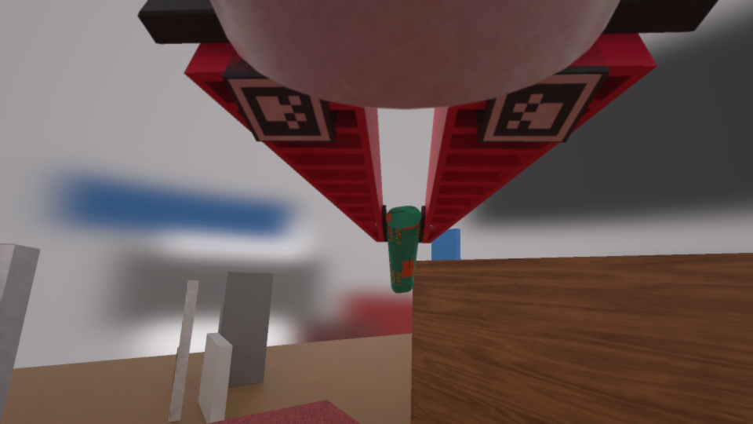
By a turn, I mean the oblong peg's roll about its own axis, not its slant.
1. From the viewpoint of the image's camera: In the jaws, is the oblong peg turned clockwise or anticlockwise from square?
anticlockwise
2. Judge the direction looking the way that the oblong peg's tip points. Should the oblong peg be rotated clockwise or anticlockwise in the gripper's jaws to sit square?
clockwise
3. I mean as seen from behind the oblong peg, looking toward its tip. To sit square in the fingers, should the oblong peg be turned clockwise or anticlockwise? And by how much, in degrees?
clockwise, 11 degrees
